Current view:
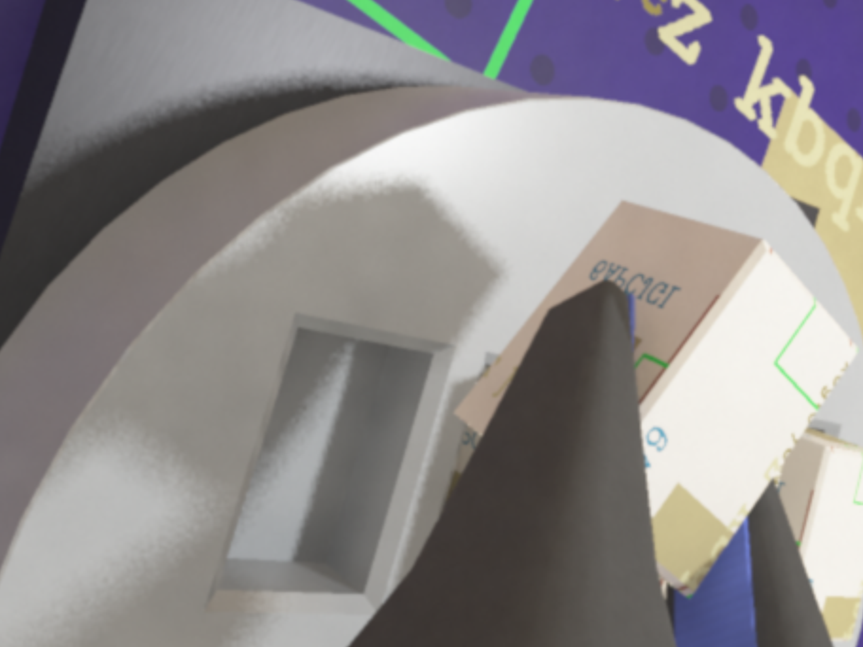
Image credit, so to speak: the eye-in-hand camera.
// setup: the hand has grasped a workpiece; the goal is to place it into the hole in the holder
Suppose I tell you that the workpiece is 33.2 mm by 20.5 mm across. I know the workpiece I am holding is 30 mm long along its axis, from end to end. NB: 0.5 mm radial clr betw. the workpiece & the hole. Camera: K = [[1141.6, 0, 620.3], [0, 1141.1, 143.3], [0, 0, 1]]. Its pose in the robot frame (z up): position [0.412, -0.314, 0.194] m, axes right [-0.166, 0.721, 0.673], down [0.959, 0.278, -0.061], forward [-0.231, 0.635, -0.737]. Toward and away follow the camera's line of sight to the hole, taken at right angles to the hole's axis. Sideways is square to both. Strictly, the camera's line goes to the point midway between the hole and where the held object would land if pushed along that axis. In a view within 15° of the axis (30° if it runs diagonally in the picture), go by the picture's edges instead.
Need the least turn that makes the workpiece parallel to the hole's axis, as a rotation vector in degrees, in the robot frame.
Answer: [-7, -3, 1]

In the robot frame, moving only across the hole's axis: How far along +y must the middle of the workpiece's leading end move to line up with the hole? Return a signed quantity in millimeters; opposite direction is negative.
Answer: -14.6

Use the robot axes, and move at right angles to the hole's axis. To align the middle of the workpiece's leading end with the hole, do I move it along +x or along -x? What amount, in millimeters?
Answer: 24.4 mm +x

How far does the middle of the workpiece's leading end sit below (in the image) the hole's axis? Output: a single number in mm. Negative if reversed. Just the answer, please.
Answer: -27.5

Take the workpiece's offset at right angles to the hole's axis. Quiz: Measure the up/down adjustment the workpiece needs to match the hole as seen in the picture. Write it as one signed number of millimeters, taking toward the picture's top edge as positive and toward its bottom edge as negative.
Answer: -27.5 mm

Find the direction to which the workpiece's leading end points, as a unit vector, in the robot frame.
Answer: [-0.21, 0.12, -0.97]

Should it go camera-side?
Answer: Yes.

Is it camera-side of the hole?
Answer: No.

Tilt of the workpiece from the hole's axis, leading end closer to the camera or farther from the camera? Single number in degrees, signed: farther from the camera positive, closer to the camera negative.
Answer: 6

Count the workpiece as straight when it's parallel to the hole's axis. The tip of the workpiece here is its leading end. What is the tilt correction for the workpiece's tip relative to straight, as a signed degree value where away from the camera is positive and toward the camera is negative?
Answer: -6°

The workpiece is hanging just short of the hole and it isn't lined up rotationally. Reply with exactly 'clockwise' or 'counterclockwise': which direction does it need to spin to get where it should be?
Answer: counterclockwise

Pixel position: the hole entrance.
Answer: [338, 469]

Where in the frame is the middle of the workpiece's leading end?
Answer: [588, 349]

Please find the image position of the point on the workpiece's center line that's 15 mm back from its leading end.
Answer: [653, 382]

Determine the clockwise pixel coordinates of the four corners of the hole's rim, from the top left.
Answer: [304, 330], [441, 356], [370, 600], [223, 595]

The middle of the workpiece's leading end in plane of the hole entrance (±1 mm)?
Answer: No

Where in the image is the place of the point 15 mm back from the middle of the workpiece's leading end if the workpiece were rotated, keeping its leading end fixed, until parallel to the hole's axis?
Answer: [667, 377]

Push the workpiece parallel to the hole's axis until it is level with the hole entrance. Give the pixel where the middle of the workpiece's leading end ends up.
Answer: [478, 309]
